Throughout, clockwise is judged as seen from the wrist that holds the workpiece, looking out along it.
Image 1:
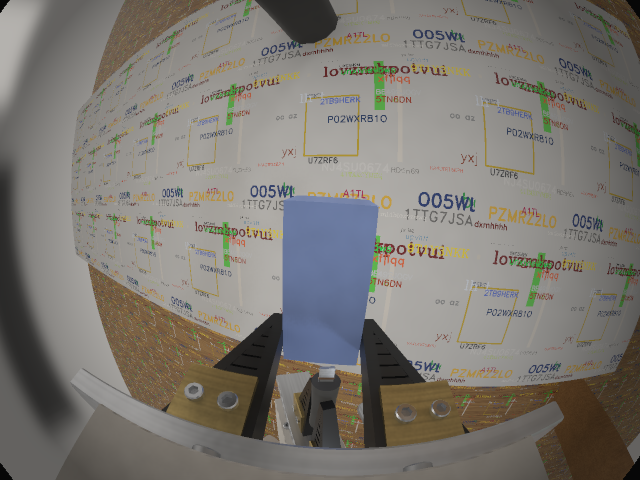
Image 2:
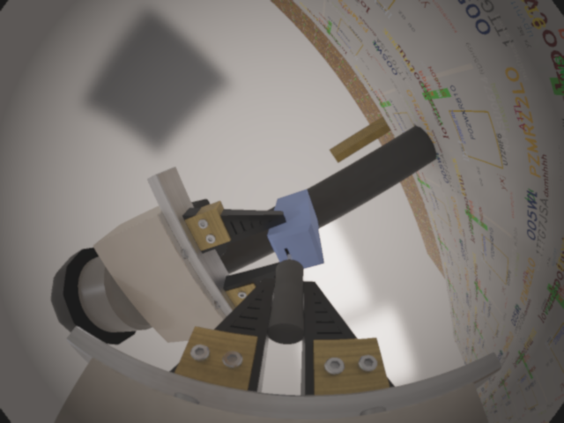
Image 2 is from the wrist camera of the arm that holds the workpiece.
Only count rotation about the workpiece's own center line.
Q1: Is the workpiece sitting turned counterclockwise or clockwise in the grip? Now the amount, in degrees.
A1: Counterclockwise, 14°
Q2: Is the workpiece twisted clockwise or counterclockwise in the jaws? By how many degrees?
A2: Counterclockwise, 14°
